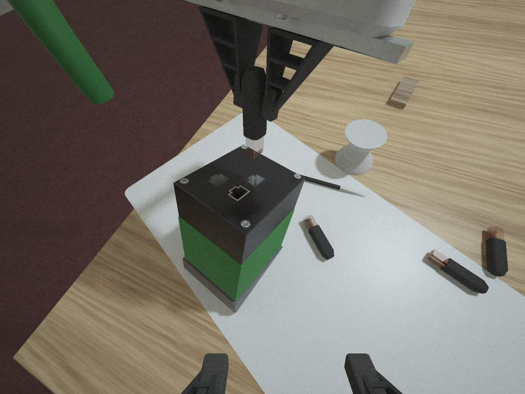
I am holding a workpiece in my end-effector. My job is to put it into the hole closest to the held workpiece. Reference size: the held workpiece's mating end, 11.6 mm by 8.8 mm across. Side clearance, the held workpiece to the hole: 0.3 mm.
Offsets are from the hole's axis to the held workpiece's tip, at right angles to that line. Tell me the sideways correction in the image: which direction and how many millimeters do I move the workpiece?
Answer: Right, 4 mm

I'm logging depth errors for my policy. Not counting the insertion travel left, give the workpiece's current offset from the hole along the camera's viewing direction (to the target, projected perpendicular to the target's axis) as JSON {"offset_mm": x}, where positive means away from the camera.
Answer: {"offset_mm": -3}

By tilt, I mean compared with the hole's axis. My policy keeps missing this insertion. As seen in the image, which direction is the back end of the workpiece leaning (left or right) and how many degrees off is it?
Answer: Left, 7 degrees

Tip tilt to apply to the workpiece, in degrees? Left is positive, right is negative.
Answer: +7°

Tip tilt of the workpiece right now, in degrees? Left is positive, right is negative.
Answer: -7°
